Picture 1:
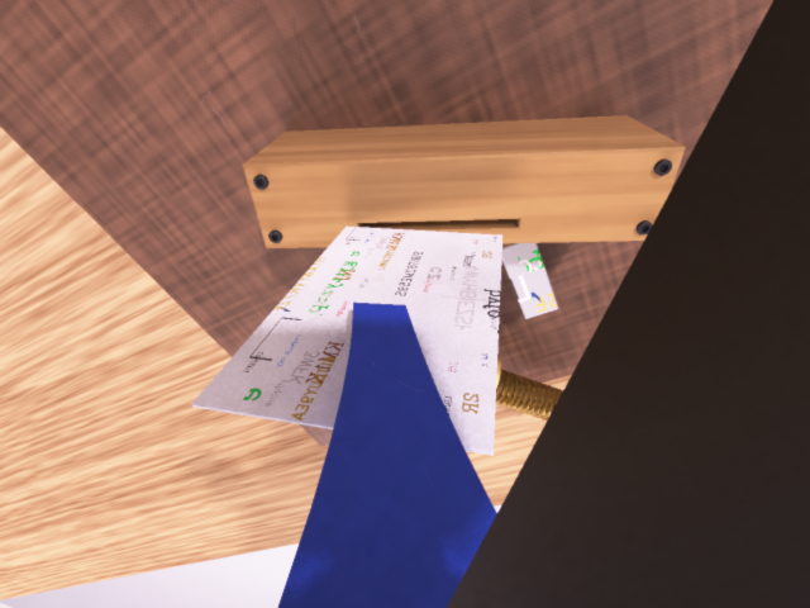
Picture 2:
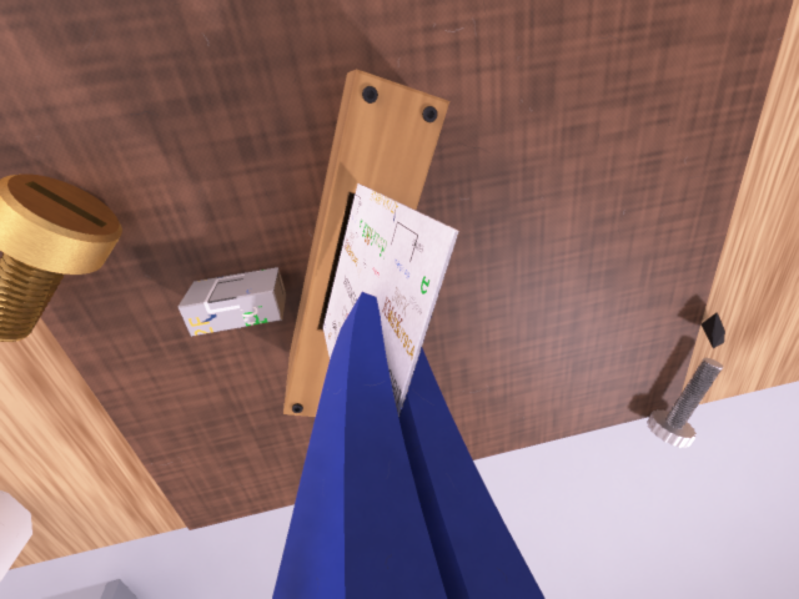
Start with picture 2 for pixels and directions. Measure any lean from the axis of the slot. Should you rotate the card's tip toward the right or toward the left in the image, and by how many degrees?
Toward the right, 5°
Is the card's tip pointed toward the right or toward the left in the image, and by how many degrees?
Toward the left, 5°
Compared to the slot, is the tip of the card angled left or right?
Left.
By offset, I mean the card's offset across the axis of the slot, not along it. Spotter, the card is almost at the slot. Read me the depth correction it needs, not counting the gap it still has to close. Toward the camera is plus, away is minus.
-4.9 mm
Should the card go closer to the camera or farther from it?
Farther
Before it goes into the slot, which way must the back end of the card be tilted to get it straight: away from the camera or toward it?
The back end must be tilted 7° away from the camera.
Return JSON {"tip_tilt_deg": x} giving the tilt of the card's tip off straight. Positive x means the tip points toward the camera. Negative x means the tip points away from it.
{"tip_tilt_deg": -7}
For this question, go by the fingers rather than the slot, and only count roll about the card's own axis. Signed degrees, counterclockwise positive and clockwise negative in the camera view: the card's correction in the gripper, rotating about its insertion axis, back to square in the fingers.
-10°
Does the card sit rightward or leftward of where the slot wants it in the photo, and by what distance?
Rightward, 1.9 mm
